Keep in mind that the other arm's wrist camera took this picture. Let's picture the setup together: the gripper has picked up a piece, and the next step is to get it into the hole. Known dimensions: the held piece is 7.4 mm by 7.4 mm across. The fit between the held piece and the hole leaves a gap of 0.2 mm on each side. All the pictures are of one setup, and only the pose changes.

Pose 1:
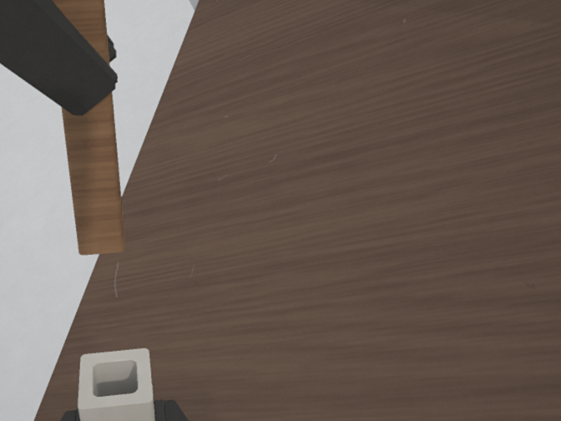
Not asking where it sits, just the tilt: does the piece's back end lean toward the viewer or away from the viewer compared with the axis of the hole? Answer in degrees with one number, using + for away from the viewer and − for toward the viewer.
7
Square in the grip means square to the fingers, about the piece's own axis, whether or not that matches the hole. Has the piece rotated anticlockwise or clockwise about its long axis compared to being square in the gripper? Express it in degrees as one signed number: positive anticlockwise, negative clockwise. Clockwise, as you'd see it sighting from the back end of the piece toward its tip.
0
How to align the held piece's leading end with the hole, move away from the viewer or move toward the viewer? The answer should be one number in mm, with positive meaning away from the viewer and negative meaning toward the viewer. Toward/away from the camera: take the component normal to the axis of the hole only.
-4.9
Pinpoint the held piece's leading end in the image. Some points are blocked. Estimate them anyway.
(102, 243)
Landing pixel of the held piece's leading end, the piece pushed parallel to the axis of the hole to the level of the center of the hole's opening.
(116, 356)
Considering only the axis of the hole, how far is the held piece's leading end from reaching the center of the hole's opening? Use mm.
25.4 mm

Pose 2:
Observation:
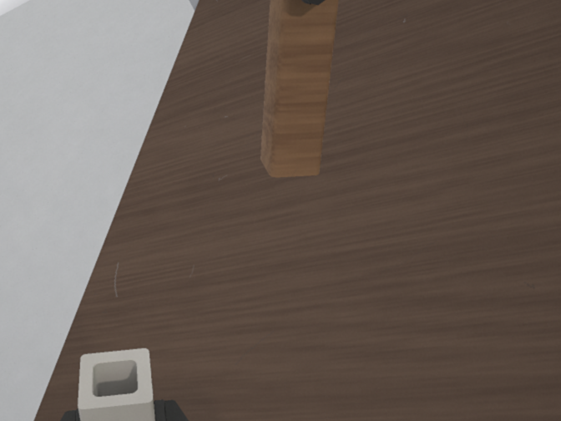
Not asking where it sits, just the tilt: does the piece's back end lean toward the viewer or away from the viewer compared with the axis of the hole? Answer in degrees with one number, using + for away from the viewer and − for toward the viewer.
2
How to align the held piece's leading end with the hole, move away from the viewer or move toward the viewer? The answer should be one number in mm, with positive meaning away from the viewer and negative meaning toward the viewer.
-4.2
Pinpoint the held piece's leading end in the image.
(289, 165)
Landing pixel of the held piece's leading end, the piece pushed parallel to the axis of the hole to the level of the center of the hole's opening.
(279, 355)
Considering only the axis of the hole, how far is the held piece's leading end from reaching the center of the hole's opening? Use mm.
38.7 mm

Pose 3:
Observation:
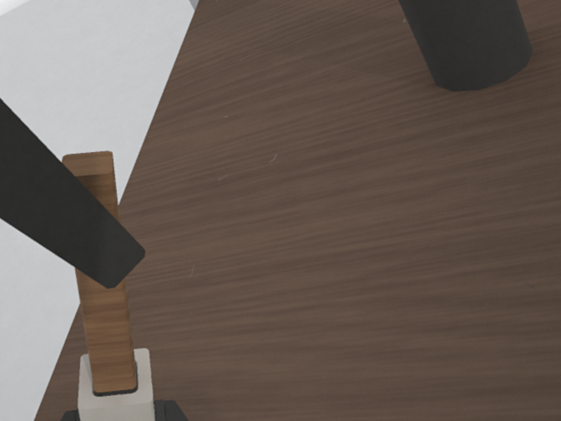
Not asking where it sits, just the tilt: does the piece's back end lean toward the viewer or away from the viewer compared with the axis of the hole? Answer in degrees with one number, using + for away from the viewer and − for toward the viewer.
0
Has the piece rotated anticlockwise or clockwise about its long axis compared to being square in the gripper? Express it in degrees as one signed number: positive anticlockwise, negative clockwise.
-18
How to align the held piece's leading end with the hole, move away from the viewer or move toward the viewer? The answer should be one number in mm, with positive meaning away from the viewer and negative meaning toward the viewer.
0.0
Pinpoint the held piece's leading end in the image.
(115, 374)
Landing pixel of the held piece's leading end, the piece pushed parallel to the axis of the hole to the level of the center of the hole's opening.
(115, 377)
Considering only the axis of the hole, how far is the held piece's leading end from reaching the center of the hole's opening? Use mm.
0.7 mm

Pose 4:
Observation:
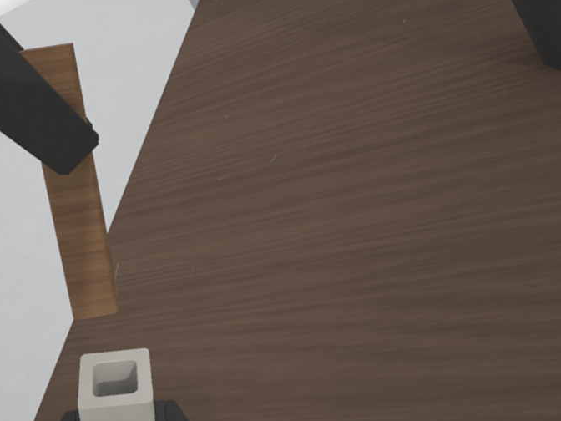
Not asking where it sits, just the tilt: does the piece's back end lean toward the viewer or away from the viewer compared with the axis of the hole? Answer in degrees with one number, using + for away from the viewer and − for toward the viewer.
12
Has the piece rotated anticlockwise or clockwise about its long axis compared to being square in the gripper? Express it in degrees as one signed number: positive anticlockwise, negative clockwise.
-7
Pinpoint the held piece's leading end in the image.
(96, 305)
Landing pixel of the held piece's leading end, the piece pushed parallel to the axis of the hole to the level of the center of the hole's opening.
(106, 377)
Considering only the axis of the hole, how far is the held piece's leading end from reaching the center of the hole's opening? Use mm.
16.5 mm

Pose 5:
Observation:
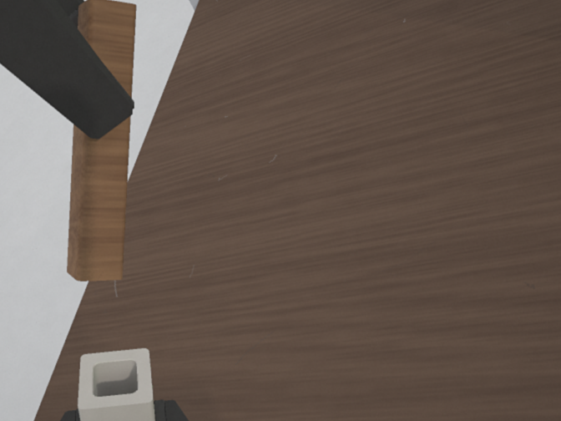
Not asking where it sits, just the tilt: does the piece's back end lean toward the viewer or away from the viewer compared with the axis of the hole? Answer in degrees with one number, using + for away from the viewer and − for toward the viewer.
24
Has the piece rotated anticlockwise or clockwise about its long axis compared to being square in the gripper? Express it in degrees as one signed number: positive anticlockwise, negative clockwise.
17
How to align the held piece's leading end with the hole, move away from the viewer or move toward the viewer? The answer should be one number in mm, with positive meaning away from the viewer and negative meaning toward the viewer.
0.6
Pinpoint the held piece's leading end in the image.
(94, 275)
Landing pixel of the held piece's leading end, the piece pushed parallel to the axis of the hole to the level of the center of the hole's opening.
(109, 380)
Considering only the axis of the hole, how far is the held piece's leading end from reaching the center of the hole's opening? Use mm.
23.3 mm

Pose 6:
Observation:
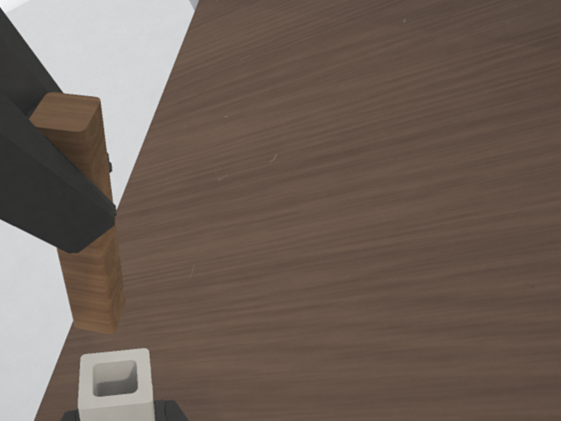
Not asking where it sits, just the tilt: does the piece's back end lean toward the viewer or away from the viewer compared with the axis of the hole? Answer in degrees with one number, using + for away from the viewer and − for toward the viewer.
-14
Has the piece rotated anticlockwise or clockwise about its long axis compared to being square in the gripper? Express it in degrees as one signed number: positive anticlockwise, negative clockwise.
-21
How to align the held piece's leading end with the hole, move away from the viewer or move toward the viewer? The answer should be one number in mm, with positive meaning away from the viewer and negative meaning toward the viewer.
-2.4
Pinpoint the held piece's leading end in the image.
(100, 312)
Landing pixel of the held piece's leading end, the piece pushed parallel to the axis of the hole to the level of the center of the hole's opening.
(107, 368)
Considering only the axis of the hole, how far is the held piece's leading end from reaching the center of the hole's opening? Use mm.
13.0 mm

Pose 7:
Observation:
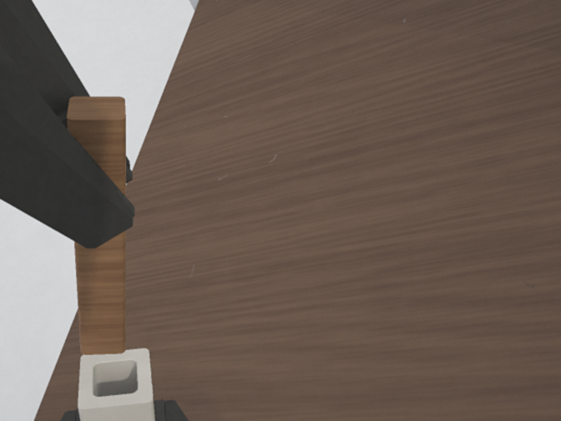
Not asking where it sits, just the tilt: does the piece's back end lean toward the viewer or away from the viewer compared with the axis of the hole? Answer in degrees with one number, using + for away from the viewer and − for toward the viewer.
-4
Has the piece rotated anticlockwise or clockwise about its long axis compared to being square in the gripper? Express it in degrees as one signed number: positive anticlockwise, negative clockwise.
0
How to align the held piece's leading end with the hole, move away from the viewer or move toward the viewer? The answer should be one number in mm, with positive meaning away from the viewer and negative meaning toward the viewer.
0.9
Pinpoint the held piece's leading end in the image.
(103, 337)
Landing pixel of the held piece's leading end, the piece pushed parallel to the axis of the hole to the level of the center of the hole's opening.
(109, 382)
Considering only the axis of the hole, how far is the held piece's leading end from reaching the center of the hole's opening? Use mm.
10.5 mm

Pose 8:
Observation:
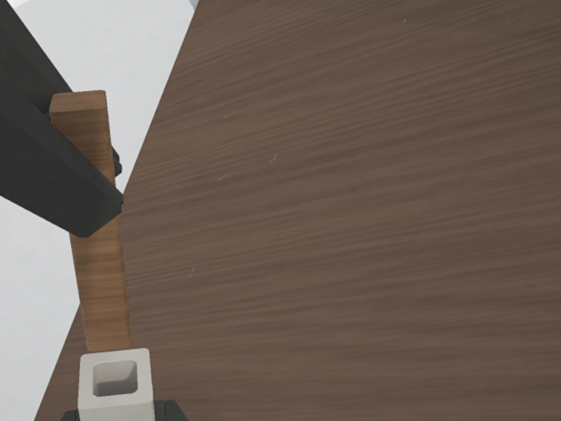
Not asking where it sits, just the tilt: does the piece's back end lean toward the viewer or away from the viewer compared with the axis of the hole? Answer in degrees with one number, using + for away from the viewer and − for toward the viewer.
0
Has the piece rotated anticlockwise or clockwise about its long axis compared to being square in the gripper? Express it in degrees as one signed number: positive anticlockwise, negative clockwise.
0
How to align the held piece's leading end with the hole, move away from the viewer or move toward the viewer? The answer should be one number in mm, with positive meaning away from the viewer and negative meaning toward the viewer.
0.0
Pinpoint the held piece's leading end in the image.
(109, 334)
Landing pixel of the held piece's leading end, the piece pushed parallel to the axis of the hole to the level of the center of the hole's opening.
(115, 377)
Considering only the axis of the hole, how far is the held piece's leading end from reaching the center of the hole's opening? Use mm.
10.2 mm
